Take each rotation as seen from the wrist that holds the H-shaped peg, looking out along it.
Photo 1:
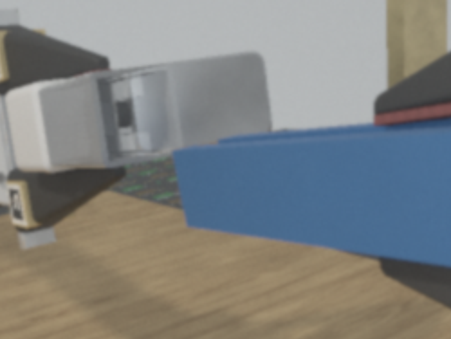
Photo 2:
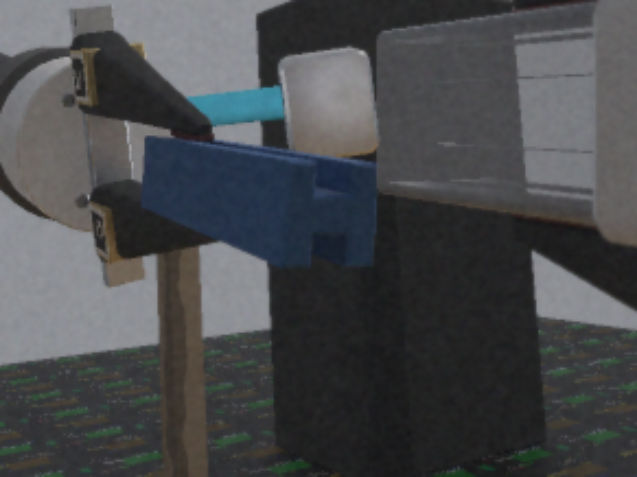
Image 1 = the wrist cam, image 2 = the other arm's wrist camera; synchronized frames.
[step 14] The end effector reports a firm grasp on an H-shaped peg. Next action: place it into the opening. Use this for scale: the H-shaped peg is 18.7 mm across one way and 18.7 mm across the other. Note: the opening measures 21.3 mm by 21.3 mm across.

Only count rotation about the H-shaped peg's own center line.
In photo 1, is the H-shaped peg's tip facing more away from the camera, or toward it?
away

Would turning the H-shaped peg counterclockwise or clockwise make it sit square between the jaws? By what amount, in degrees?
11.6° clockwise
